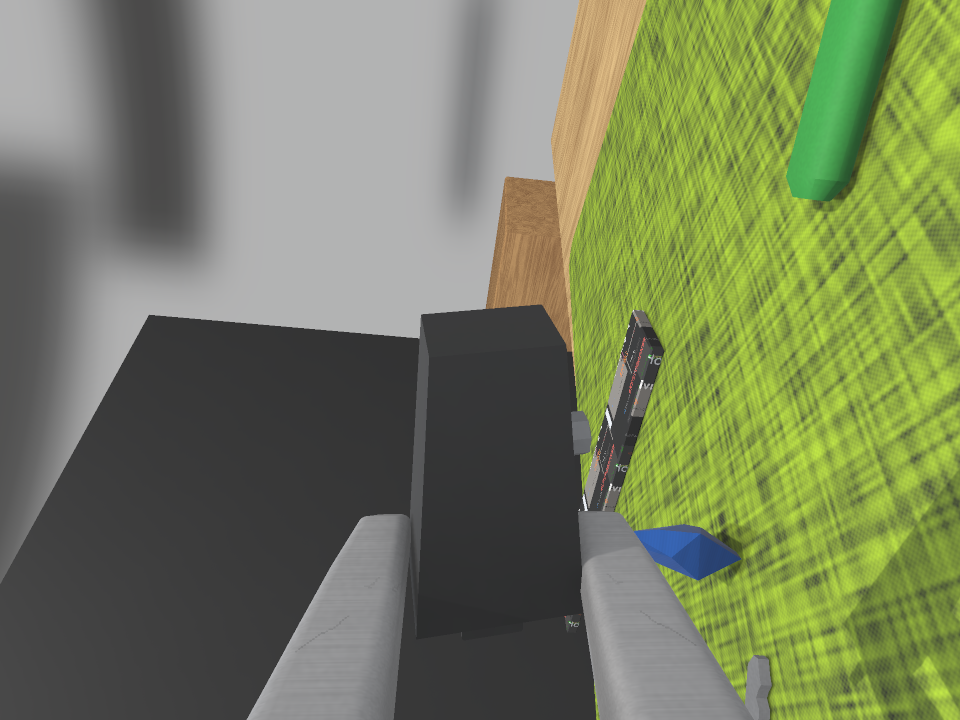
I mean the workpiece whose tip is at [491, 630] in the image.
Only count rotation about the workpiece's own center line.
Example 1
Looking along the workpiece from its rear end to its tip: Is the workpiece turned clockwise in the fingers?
No

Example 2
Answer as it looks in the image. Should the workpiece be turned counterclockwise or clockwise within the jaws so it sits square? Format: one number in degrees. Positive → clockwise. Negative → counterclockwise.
9
